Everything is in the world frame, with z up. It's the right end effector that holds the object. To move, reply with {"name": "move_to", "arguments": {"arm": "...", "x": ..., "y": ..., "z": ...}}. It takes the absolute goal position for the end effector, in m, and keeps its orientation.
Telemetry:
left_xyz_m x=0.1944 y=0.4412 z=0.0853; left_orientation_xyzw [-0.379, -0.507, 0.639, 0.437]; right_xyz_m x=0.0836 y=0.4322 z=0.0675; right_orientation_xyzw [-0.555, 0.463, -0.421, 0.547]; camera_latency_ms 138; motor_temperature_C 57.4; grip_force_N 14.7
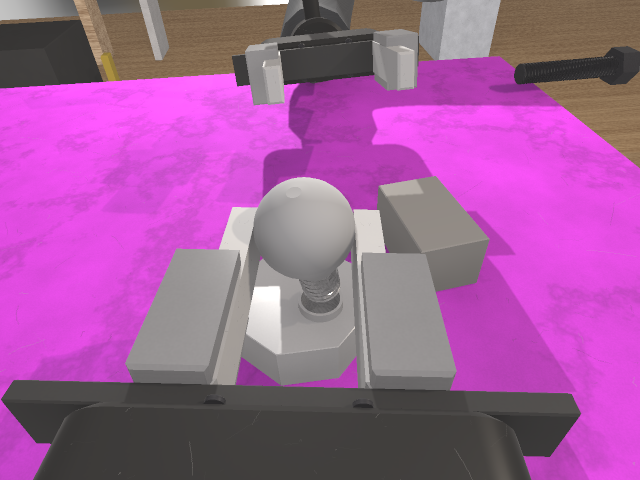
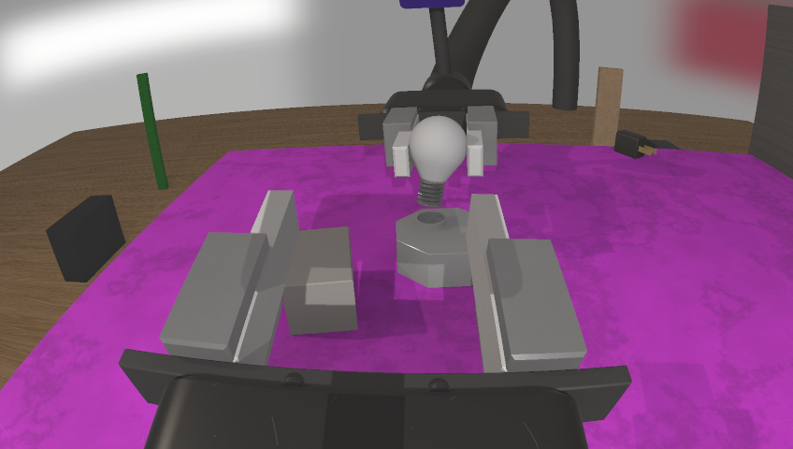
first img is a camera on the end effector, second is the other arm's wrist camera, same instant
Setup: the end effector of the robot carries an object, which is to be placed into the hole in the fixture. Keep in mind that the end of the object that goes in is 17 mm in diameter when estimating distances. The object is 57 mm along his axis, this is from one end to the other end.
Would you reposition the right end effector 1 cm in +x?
{"name": "move_to", "arguments": {"arm": "right", "x": 0.0936, "y": 0.4322, "z": 0.0675}}
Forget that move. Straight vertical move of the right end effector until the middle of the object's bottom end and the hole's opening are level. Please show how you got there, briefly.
Now at x=0.0836 y=0.4322 z=0.0675
Move by x=0.0000 y=0.0000 z=-0.0093
x: 0.0836 + 0.0000 = 0.0836
y: 0.4322 + 0.0000 = 0.4322
z: 0.0675 - 0.0093 = 0.0582
=> {"name": "move_to", "arguments": {"arm": "right", "x": 0.0836, "y": 0.4322, "z": 0.0582}}
